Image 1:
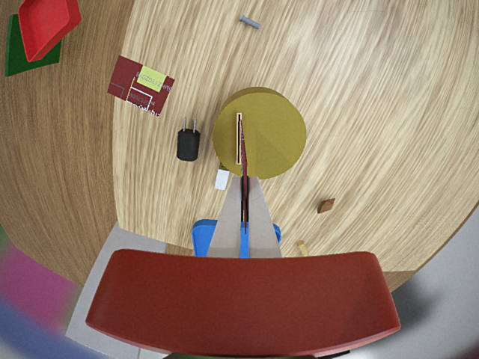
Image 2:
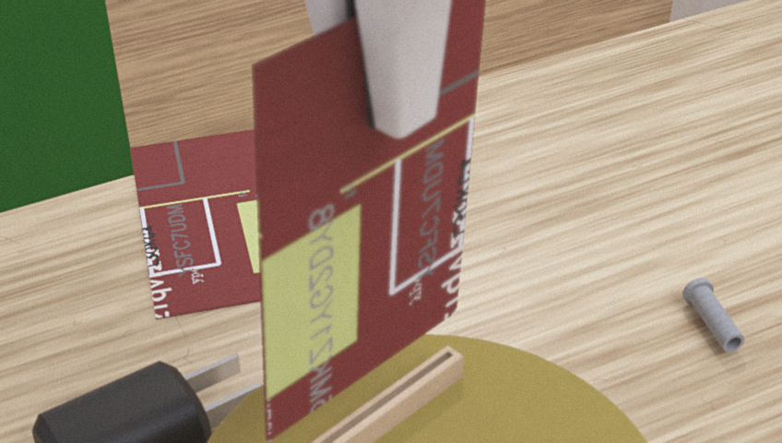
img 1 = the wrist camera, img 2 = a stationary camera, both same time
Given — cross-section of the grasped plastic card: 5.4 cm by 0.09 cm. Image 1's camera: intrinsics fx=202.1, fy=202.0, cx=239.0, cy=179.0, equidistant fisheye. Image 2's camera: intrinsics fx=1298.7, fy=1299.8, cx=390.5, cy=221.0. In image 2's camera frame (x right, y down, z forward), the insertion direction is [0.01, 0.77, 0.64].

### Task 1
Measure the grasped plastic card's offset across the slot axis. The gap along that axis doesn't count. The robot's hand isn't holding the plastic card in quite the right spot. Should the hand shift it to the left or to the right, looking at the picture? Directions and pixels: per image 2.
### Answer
It should shift it to the left.

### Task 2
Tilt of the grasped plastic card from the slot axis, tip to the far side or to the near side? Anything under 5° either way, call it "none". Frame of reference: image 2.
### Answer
none

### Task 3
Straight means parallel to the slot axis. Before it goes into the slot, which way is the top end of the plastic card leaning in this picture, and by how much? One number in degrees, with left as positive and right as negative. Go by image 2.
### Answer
-3°

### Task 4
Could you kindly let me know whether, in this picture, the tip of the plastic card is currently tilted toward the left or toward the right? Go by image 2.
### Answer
The tip is tilted toward the left.

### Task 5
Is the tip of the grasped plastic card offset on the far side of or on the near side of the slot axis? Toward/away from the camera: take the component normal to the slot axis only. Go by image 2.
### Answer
near side

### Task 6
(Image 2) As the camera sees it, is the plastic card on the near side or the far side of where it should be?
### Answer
the near side

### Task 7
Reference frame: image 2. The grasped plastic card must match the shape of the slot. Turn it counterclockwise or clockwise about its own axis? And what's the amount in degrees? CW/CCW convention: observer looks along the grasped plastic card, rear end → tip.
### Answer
clockwise, 1°
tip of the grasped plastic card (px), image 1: (241,146)
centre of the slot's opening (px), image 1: (238,140)
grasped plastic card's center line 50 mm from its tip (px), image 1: (243,172)
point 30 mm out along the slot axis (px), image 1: (238,153)
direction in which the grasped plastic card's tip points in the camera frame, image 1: [-0.03, -0.53, 0.85]
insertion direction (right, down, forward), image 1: [0.00, -0.56, 0.83]
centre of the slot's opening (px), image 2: (361,417)
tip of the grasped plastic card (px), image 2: (366,372)
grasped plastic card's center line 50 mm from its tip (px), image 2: (373,180)
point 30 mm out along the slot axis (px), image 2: (357,315)
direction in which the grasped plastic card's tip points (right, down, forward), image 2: [-0.04, 0.77, 0.63]
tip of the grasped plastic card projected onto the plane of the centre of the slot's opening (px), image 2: (368,423)
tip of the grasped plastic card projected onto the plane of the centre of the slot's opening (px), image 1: (241,140)
